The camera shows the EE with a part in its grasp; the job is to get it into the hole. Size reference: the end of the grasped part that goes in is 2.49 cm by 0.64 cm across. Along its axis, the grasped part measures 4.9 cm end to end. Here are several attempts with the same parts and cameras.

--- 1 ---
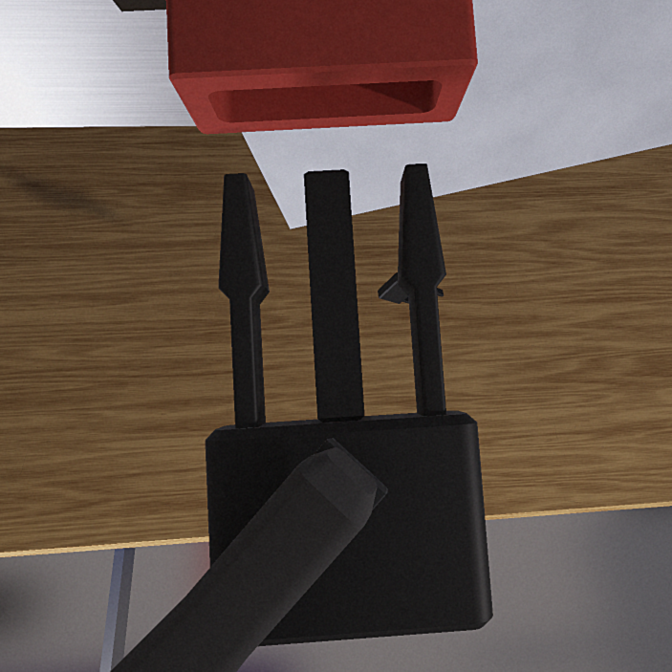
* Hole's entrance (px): (326, 102)
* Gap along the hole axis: 0.0091 m

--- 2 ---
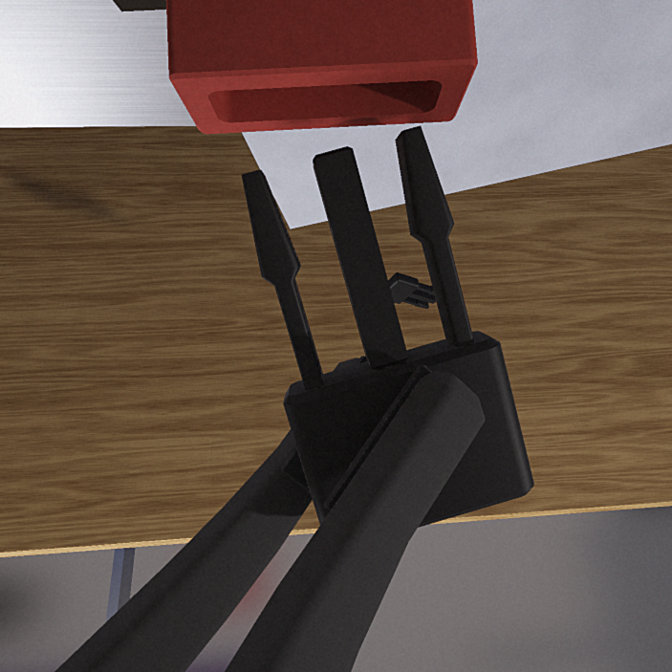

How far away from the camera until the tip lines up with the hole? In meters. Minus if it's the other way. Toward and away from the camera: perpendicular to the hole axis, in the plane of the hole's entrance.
-0.0053
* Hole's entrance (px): (326, 102)
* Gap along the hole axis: 0.0041 m
